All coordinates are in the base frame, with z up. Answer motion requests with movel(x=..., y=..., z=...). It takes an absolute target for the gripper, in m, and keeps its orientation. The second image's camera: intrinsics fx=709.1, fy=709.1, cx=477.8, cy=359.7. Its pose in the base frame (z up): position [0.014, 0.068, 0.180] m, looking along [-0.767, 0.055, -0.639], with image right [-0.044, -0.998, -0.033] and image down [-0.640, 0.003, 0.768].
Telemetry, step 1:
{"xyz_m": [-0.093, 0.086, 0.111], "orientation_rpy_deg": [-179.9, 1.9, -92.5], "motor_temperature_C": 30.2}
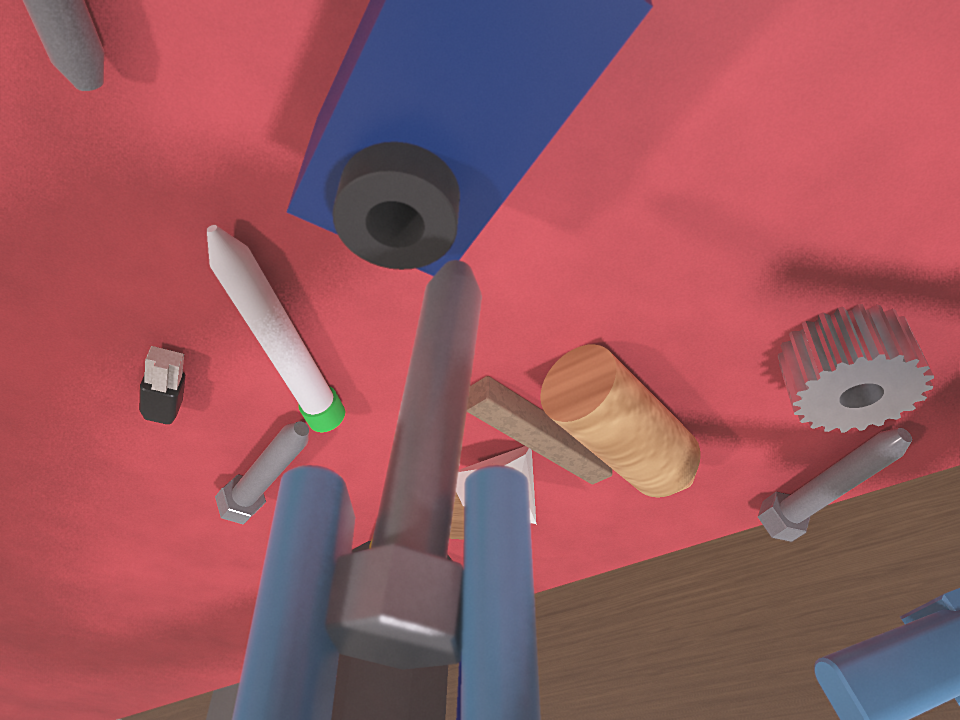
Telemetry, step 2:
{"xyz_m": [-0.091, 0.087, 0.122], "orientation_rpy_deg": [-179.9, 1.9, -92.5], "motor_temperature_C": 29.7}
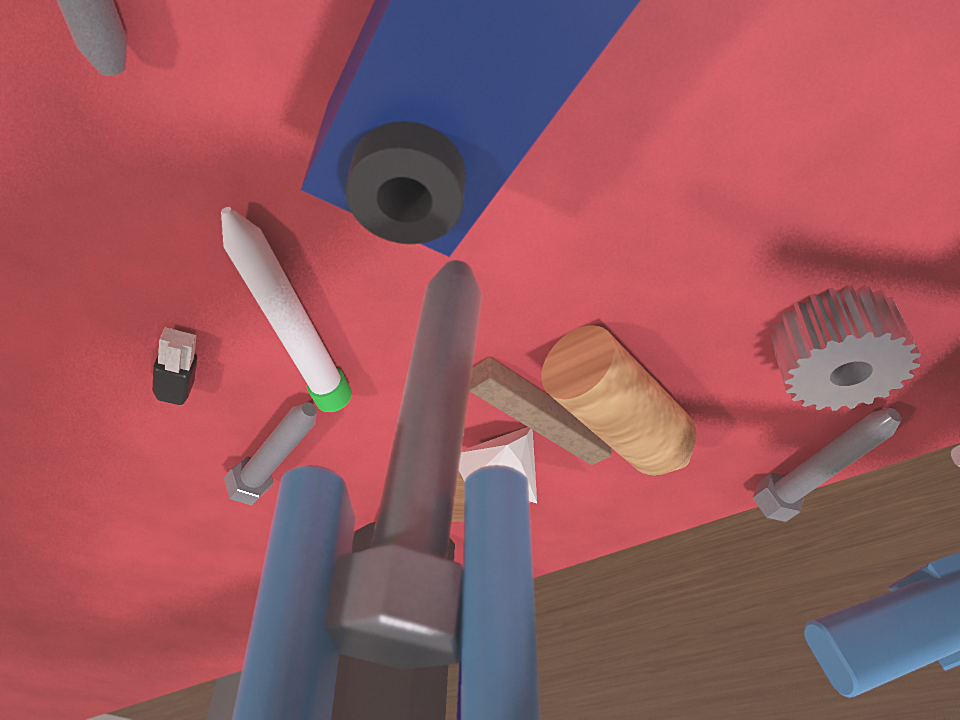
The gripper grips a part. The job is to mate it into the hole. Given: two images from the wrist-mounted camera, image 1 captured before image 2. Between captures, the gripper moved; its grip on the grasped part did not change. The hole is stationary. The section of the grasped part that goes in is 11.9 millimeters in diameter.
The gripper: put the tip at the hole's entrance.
movel(x=-0.086, y=0.100, z=0.104)
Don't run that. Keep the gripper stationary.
movel(x=-0.091, y=0.087, z=0.122)
